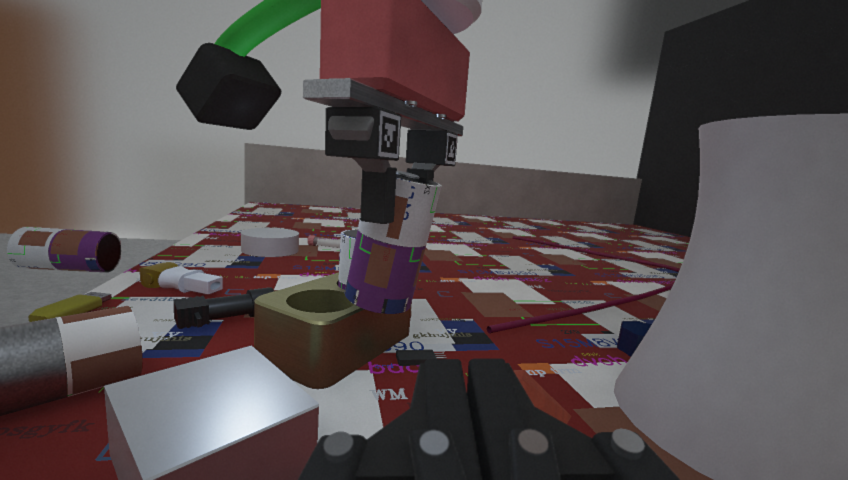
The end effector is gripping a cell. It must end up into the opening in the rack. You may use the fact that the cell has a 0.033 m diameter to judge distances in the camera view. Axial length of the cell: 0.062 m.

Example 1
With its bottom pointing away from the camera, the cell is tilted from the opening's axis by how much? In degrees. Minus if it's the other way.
5
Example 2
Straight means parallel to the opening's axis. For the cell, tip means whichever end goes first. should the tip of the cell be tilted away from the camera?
no
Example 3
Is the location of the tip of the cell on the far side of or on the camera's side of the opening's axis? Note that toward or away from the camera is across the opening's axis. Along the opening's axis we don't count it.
camera's side
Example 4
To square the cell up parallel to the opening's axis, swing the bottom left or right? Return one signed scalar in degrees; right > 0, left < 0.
8
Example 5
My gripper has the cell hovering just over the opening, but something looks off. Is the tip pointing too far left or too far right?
Too far left.
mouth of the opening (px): [321, 300]
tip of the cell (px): [377, 298]
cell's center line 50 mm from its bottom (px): [401, 199]
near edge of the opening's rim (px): [318, 312]
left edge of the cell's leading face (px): [344, 293]
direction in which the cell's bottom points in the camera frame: [-0.24, 0.94, 0.25]
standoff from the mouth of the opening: 7.8 mm
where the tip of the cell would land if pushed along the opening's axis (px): [376, 313]
